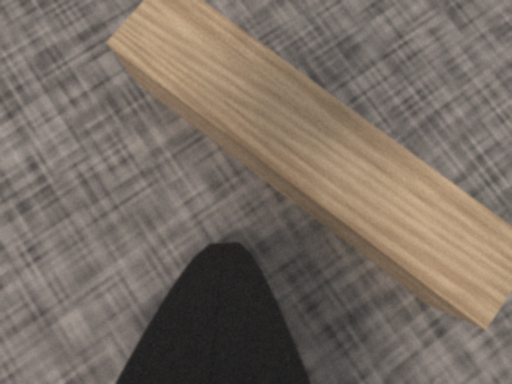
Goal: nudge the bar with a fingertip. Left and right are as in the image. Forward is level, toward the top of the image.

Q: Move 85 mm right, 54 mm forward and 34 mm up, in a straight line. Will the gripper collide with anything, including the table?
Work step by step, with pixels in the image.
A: Path of the gripper's tip: (226, 253) to (492, 86)
Height above the table: 13 mm to 46 mm
After 31 mm, a finger hits the bar at (308, 198).
Answer: Yes.

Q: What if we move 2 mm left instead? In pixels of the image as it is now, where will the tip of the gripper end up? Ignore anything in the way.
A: (219, 253)

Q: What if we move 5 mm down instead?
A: (227, 252)
